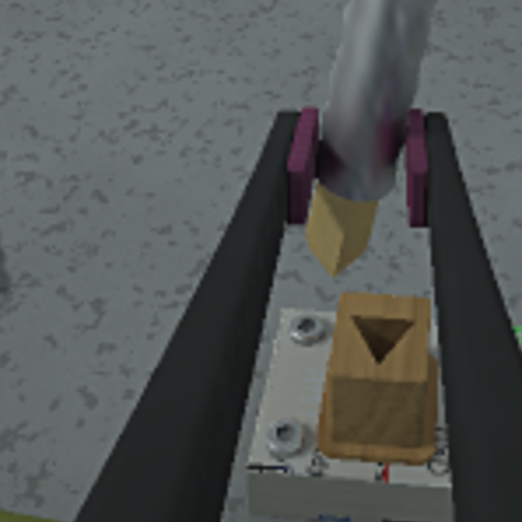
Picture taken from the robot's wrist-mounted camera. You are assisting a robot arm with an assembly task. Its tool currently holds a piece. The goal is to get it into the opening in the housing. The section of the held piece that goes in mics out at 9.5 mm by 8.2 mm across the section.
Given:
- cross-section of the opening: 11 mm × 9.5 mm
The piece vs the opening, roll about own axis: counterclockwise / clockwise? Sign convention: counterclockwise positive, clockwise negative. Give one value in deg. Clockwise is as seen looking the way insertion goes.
+4
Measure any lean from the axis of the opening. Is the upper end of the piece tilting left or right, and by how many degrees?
Right, 11 degrees
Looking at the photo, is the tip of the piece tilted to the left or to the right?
To the left.
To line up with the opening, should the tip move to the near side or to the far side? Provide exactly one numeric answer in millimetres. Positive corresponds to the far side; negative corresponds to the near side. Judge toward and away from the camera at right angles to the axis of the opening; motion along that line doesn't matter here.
+6.1
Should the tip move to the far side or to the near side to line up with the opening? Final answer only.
Far side
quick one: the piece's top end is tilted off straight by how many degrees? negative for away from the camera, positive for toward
-12°
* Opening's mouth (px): (381, 333)
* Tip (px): (333, 261)
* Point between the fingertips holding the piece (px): (362, 133)
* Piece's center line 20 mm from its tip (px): (361, 137)
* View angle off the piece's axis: 58°
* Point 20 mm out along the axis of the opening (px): (384, 239)
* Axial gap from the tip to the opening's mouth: 21.6 mm
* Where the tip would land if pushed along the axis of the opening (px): (334, 364)
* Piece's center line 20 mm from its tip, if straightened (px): (333, 152)
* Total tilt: 17°
